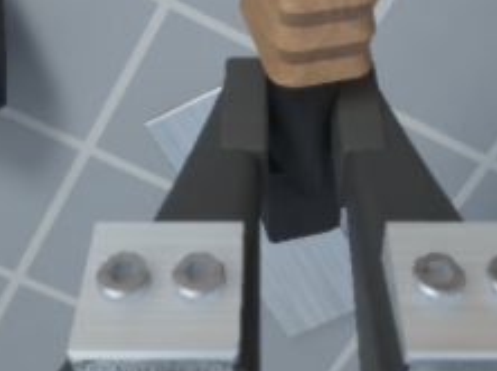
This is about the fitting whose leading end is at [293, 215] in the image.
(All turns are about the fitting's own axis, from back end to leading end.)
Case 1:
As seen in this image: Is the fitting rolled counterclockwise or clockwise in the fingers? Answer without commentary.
counterclockwise
